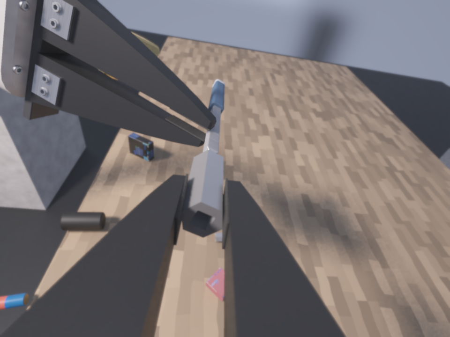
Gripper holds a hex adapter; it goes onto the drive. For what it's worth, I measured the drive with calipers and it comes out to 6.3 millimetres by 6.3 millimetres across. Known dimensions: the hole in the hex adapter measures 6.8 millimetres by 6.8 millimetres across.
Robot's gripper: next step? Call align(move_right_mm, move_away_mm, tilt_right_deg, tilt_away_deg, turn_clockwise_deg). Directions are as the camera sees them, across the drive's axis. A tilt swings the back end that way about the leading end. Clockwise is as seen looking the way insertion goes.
align(0.0, 0.0, 0, 0, 0)
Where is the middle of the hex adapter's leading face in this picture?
[209, 164]
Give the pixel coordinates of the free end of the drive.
[210, 155]
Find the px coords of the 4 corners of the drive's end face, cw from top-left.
[208, 148], [217, 153], [212, 161], [203, 156]
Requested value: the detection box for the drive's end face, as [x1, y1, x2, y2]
[203, 148, 217, 161]
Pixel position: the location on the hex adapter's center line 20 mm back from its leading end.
[206, 188]
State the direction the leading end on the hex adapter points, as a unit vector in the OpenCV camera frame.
[-0.01, -0.49, 0.87]
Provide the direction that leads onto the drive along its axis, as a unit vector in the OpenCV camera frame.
[-0.01, -0.49, 0.87]
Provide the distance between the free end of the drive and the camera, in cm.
12.9 cm
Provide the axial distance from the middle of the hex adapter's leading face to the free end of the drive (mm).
9.5
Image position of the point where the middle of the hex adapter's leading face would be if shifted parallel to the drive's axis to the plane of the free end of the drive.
[210, 155]
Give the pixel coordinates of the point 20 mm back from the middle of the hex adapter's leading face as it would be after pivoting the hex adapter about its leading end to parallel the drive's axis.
[206, 188]
